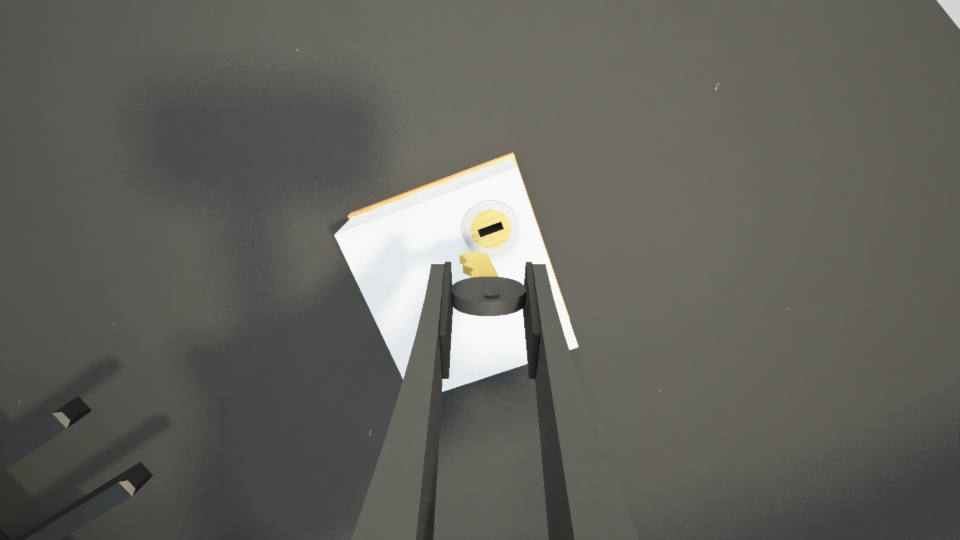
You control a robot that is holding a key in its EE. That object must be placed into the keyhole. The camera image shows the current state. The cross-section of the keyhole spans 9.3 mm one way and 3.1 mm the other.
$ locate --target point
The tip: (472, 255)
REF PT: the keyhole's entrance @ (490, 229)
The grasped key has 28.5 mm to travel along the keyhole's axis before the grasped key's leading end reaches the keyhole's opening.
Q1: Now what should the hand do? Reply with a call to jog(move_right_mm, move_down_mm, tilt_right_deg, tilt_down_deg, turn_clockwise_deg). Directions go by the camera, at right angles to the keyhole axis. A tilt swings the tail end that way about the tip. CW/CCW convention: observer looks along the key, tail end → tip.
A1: jog(6.7, -1.1, -7, 1, -20)
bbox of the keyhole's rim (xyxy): [477, 221, 504, 237]
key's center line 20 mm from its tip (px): (480, 275)
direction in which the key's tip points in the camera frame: [-0.13, -0.31, 0.94]
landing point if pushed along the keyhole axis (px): (472, 232)
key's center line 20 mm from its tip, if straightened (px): (471, 277)
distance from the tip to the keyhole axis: 6.8 mm
